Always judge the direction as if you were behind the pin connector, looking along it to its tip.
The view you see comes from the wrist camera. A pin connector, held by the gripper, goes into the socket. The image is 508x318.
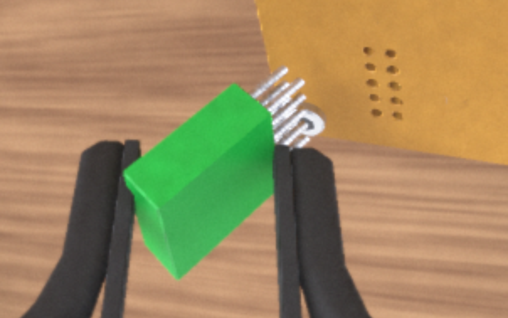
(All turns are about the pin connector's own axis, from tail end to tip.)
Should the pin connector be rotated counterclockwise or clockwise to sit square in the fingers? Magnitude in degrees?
Clockwise, 12.0°

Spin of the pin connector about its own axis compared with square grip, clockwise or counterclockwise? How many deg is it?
Counterclockwise, 12.0°
